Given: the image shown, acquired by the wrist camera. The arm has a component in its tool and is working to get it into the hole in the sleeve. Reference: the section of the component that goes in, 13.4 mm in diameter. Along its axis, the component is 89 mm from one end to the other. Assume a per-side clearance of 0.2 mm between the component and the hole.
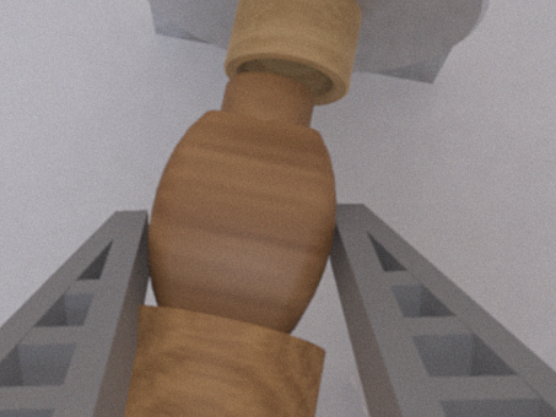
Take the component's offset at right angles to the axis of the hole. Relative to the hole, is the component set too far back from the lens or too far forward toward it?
Too far back from the lens, 2.7 mm.
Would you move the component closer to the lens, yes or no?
Yes
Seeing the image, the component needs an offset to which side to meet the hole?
The right
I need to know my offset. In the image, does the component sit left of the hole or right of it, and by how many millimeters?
Left of it, 1.8 mm
